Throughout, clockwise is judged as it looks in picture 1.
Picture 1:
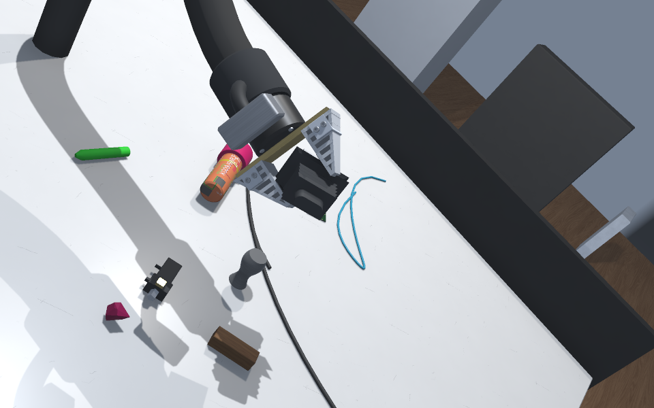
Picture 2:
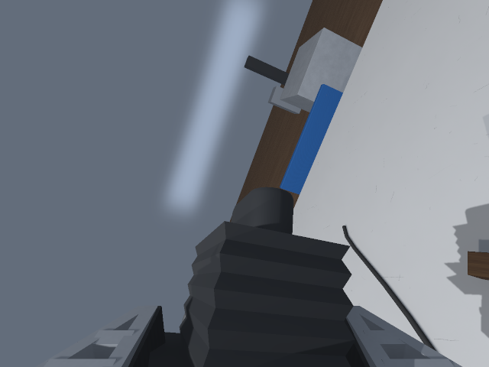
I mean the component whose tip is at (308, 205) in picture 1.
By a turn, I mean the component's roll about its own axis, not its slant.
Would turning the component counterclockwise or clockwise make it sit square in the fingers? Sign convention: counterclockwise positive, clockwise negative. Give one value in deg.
-19
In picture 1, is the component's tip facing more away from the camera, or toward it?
Toward
